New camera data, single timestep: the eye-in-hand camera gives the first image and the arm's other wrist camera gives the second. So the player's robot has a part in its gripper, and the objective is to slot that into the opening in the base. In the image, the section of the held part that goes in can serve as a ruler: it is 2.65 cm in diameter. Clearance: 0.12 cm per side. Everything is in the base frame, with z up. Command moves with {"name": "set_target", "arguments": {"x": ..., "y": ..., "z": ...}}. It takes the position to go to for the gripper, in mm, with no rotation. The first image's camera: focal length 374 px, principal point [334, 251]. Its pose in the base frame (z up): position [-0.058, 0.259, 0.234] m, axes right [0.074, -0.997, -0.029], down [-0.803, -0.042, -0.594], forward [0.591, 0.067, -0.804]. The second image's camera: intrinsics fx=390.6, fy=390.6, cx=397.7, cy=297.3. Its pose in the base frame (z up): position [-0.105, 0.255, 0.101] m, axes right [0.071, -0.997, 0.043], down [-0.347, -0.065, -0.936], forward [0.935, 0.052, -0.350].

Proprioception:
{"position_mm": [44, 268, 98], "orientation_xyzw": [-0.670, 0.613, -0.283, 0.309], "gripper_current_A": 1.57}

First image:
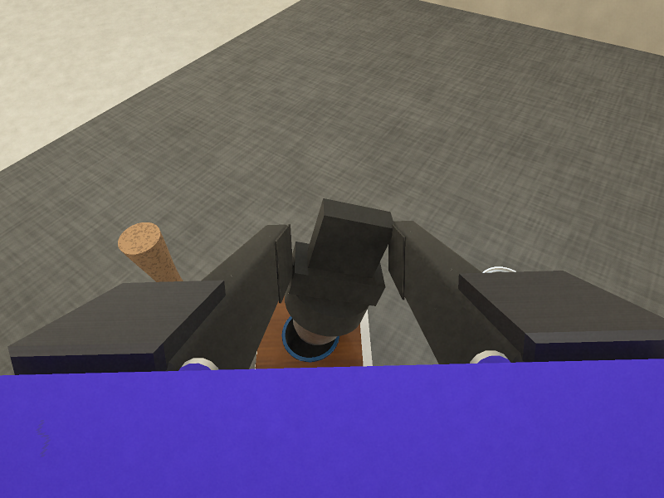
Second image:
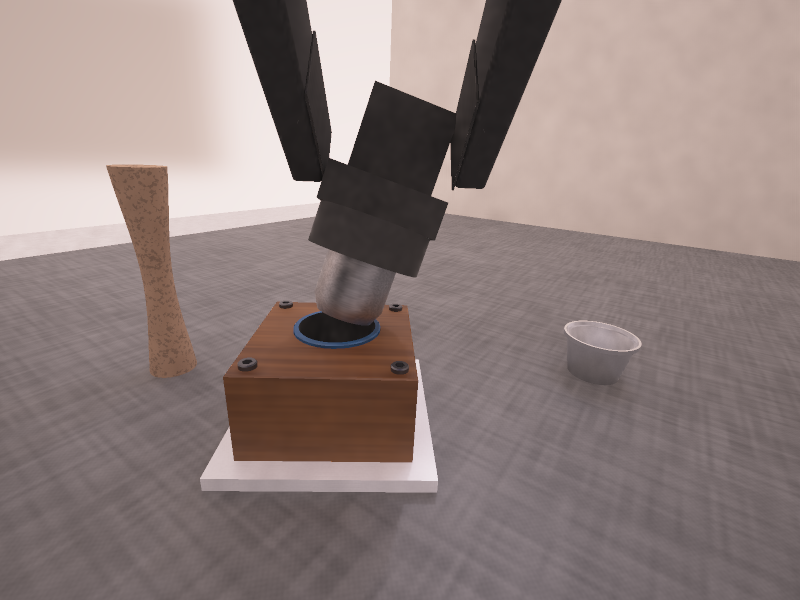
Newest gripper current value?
1.57 A
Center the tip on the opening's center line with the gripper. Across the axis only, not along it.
{"name": "set_target", "arguments": {"x": 44, "y": 270, "z": 98}}
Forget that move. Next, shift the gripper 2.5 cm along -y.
{"name": "set_target", "arguments": {"x": 44, "y": 243, "z": 98}}
